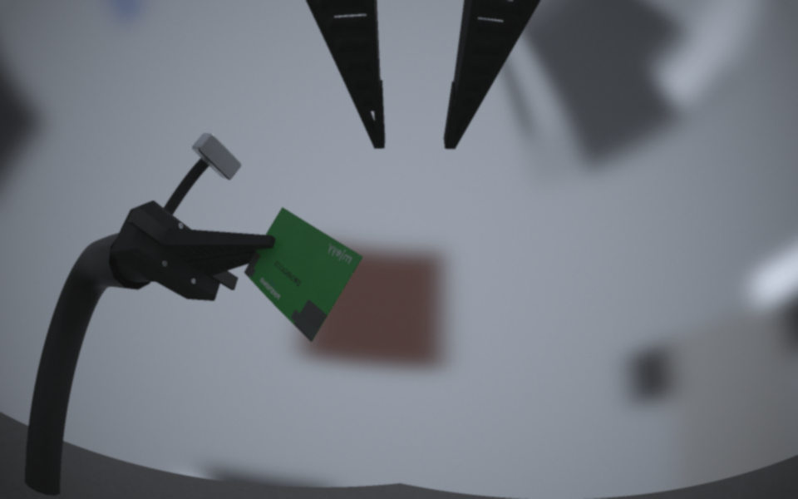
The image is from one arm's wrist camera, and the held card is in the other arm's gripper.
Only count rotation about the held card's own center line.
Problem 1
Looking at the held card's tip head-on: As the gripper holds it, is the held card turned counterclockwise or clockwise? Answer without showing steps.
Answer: counterclockwise
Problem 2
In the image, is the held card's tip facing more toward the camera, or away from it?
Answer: toward
